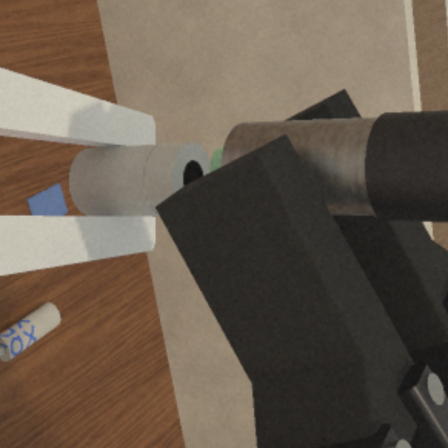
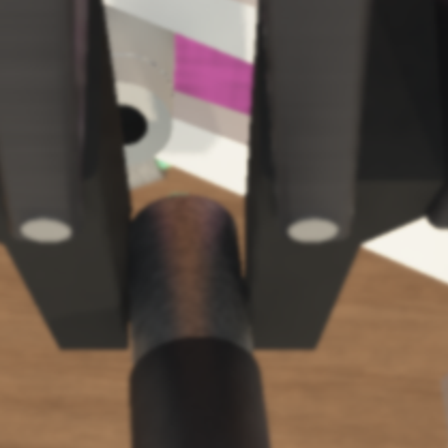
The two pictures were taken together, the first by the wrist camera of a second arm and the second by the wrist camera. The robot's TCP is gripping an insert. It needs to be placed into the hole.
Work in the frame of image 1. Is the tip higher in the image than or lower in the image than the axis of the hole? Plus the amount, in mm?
higher, 2 mm
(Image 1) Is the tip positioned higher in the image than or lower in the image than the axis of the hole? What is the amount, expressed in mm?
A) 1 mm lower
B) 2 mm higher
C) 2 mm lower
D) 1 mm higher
B
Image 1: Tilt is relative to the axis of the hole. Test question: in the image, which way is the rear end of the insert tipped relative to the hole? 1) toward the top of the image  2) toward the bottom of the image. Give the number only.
2
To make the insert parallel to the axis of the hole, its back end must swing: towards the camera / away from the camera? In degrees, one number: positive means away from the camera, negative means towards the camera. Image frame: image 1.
3.9
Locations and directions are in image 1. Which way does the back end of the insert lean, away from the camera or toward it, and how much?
Toward the camera, 3.9 degrees.
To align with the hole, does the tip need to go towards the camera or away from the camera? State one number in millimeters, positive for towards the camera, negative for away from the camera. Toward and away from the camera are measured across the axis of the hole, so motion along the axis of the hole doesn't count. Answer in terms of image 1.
-9
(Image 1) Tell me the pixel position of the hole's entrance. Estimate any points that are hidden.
x=193, y=179
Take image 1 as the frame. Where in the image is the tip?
x=221, y=167
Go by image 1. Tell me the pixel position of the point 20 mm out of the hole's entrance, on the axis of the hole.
x=293, y=176
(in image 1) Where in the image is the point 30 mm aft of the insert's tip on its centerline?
x=393, y=166
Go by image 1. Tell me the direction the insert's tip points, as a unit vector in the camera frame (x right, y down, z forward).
[-0.84, -0.03, 0.54]
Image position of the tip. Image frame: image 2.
x=180, y=211
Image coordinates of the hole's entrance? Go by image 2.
x=122, y=125
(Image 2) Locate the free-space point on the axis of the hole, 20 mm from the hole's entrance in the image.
x=114, y=229
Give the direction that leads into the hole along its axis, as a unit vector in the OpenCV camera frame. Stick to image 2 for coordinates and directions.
[0.00, -0.80, 0.60]
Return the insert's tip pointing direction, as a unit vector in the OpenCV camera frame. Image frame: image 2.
[-0.07, -0.79, 0.61]
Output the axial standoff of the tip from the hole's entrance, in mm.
11 mm
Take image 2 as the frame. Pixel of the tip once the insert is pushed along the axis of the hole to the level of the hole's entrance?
x=181, y=154
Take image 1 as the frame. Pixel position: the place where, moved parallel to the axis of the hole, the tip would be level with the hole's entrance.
x=164, y=169
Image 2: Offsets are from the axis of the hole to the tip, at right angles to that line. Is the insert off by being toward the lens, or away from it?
Away from the lens, 4 mm.
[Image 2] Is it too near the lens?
No
